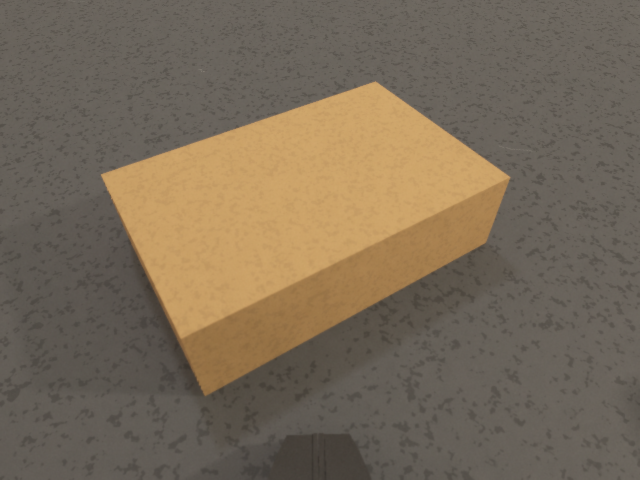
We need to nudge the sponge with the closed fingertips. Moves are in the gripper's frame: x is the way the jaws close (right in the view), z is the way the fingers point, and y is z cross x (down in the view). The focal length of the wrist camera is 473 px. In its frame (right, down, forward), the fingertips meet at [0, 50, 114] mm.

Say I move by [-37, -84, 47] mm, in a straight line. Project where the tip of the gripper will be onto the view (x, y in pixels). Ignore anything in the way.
[196, 123]

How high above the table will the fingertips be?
35 mm

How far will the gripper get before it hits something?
About 25 mm

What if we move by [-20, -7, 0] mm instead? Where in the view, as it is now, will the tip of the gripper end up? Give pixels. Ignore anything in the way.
[235, 420]

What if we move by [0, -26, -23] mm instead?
[317, 374]

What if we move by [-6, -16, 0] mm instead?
[292, 383]
